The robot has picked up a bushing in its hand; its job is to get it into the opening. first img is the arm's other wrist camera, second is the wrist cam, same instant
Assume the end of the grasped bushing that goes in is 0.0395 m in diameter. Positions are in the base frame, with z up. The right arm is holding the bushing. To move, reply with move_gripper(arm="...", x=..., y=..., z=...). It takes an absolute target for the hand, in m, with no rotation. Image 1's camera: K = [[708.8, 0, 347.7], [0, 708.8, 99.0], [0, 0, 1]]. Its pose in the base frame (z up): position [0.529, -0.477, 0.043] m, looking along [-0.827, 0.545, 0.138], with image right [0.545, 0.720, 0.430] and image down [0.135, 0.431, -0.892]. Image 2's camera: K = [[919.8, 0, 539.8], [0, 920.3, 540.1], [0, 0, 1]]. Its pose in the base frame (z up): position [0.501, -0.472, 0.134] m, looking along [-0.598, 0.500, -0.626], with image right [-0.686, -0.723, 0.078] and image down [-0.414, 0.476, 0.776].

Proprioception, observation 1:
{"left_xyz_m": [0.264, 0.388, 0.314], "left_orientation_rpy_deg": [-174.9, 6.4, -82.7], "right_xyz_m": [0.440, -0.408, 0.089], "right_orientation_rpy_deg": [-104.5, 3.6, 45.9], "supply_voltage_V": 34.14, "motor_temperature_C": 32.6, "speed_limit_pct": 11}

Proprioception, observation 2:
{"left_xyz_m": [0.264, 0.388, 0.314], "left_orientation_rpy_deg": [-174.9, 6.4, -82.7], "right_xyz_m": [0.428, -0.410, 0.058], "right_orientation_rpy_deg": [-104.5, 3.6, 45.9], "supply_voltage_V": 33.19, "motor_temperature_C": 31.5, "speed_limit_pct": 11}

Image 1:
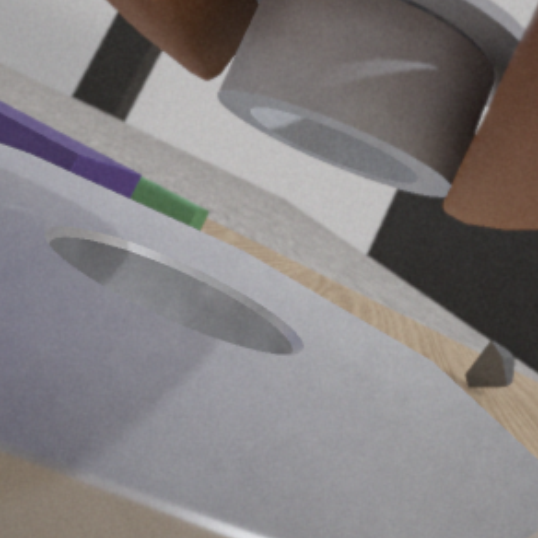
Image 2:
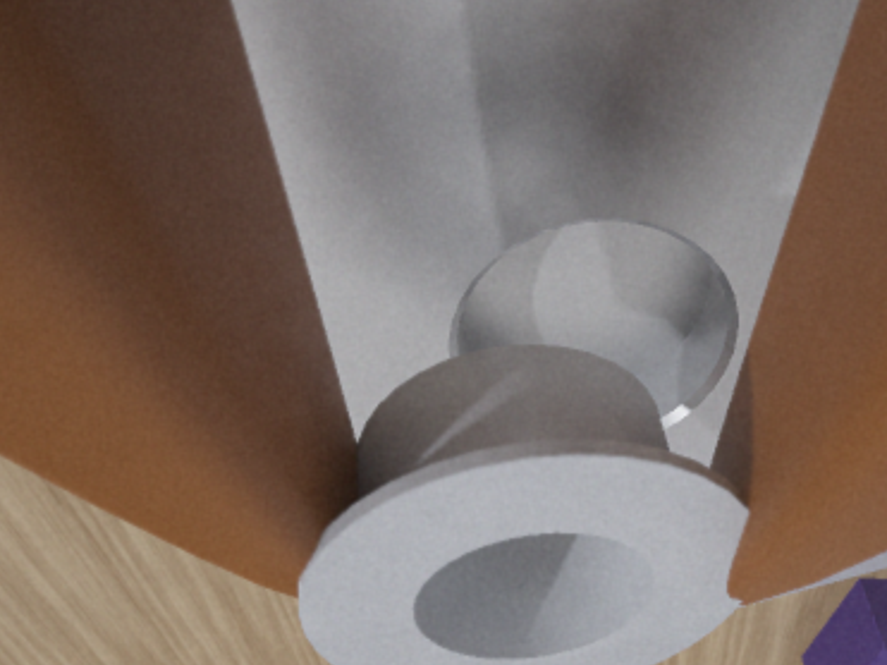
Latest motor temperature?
31.5 C

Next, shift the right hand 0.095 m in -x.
move_gripper(arm="right", x=0.333, y=-0.410, z=0.058)
